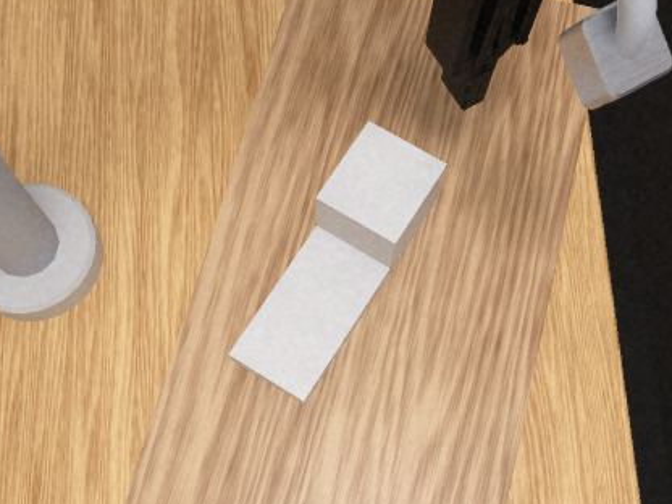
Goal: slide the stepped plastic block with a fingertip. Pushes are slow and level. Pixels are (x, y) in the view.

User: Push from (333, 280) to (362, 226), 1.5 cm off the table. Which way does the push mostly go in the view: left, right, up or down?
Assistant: up

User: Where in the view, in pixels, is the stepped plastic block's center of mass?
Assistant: (359, 233)

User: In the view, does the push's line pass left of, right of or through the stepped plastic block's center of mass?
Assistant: Through it

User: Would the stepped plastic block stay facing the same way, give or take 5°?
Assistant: Yes
